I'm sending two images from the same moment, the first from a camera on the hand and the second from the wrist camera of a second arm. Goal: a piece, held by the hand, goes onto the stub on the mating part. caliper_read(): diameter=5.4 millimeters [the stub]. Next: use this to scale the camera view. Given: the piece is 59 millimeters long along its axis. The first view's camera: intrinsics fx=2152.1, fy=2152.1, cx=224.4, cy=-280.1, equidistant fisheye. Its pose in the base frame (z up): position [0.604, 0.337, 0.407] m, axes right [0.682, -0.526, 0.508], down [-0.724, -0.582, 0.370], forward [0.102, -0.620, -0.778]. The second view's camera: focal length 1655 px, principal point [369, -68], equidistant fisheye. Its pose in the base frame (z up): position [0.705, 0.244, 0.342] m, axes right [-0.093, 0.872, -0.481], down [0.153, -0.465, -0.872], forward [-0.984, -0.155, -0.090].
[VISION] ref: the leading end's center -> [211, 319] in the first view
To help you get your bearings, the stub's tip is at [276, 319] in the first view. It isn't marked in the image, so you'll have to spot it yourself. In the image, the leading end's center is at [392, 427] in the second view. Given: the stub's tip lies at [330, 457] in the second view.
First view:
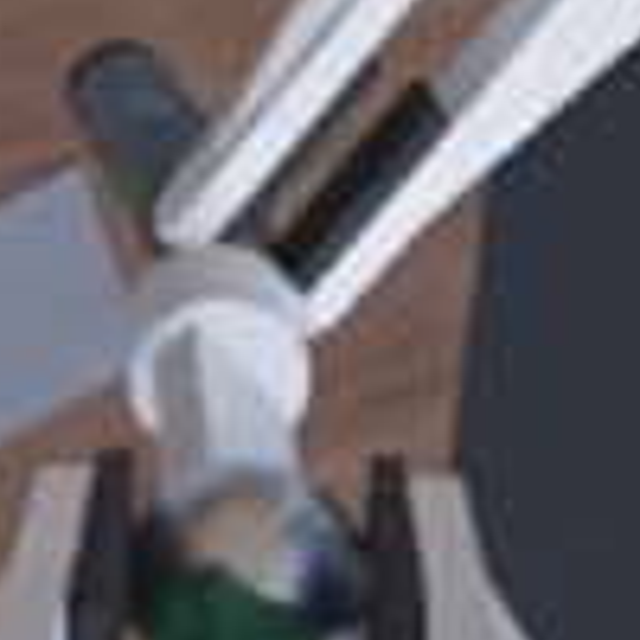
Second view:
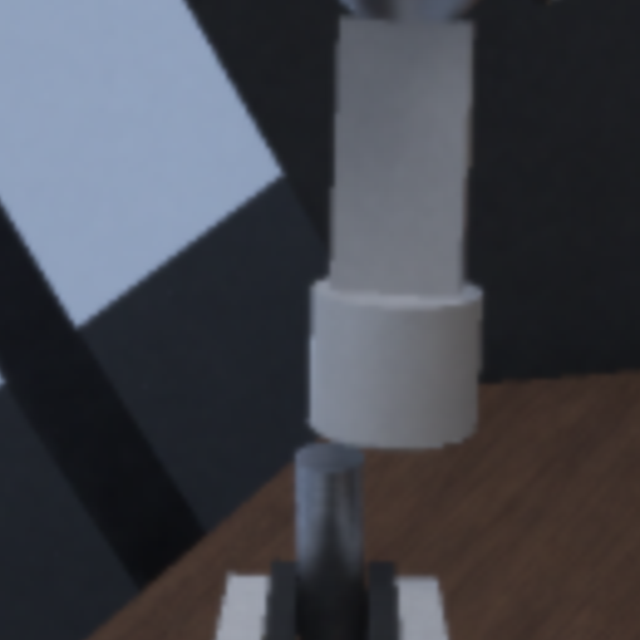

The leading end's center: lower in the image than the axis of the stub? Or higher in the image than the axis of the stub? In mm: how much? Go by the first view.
Higher, 0.8 mm

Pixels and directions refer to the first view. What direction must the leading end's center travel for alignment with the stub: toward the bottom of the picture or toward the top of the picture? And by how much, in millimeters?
Down, 0.8 mm

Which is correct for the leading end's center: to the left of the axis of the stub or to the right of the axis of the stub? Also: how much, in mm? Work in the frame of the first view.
Left, 5.6 mm

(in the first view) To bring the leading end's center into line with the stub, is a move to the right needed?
Yes

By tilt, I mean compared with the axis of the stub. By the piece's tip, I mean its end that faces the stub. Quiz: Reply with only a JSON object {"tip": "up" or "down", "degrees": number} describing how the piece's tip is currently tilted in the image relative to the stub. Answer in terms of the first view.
{"tip": "up", "degrees": 6}
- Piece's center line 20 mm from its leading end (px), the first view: [226, 435]
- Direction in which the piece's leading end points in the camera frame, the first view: [-0.06, -0.15, 0.99]
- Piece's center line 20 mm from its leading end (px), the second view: [401, 178]
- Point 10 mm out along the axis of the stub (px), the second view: [329, 340]
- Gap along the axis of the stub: 1.2 mm
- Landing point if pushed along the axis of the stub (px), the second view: [392, 440]
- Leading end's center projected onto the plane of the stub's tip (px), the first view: [208, 314]
